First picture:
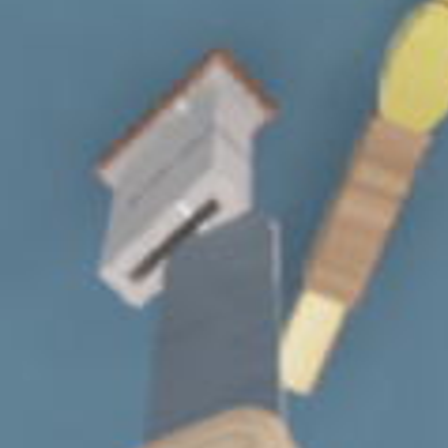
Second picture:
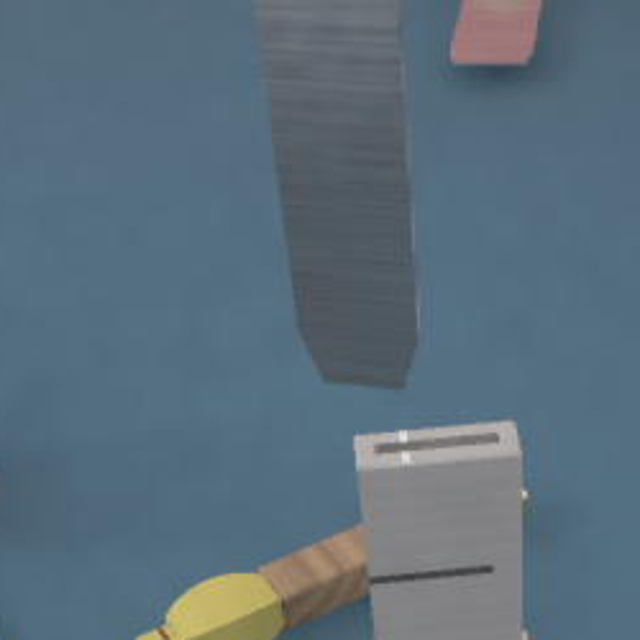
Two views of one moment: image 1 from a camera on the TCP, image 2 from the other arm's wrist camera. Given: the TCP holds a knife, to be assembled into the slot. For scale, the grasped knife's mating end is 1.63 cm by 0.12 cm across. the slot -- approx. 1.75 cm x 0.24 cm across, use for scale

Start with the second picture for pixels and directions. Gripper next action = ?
Twist the knife 19° counterclockwise, as seen from its tail end. Move the knife 9.3 mm right. Then guide it straight in.
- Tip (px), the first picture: (220, 225)
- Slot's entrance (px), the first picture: (173, 241)
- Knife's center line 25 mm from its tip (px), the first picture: (217, 295)
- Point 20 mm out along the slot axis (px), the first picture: (168, 294)
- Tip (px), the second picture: (364, 385)
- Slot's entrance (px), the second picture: (436, 443)
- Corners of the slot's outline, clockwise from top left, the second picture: (374, 444), (497, 432), (499, 442), (375, 454)
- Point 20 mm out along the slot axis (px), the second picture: (429, 318)
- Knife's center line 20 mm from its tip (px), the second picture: (350, 249)
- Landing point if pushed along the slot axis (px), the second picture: (370, 449)
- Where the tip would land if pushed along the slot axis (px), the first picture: (221, 199)
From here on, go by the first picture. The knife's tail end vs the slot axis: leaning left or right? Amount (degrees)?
0°
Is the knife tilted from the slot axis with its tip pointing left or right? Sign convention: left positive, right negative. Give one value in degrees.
0
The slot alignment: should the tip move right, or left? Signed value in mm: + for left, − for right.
6.4
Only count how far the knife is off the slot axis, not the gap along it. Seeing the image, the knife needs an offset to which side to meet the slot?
The left
